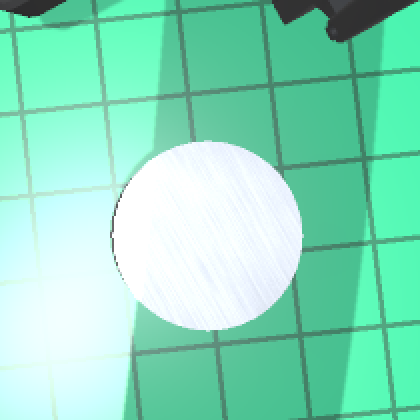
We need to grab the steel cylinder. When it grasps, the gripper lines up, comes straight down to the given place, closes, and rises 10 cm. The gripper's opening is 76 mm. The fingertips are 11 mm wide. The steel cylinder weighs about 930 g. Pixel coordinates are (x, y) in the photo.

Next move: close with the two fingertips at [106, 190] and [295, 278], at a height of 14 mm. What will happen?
It's held firmly, and lifts cleanly.
